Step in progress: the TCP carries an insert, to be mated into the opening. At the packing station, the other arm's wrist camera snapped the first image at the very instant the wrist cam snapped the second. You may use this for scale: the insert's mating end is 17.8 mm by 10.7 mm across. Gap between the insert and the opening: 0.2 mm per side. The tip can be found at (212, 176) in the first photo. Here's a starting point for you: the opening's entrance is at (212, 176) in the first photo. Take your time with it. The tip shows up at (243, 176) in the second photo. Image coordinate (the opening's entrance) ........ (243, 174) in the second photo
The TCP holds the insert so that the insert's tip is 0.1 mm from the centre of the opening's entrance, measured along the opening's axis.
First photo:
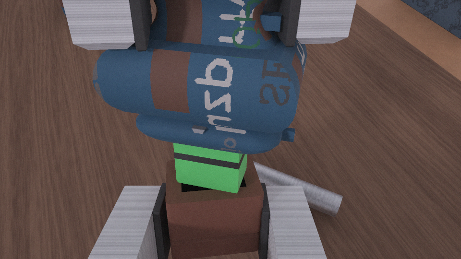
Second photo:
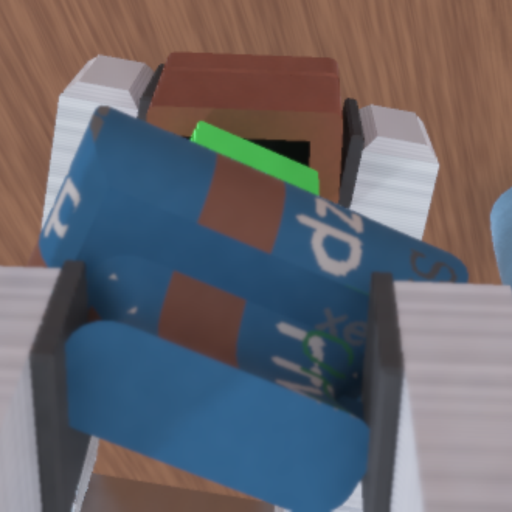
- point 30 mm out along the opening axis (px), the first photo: (211, 80)
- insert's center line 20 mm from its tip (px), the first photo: (211, 116)
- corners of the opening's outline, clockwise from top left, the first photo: (180, 167), (239, 163), (246, 186), (181, 192)
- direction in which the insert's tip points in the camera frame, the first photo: [-0.02, 0.86, 0.51]
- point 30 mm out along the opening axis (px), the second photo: (229, 291)
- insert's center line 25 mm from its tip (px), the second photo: (231, 269)
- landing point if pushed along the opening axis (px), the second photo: (243, 175)
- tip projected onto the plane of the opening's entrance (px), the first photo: (212, 177)

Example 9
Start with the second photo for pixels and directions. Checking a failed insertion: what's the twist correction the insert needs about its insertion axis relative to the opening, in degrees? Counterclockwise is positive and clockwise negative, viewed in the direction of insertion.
23°

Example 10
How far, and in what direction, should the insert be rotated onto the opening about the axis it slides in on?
23 degrees counterclockwise

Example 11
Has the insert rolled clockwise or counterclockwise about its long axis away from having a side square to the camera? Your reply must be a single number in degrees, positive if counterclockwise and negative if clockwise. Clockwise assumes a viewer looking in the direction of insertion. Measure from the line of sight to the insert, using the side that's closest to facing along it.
-18

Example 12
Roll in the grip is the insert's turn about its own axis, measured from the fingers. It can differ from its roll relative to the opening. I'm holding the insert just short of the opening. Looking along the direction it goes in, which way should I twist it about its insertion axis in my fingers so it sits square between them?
Counterclockwise

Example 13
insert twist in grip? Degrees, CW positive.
+23°
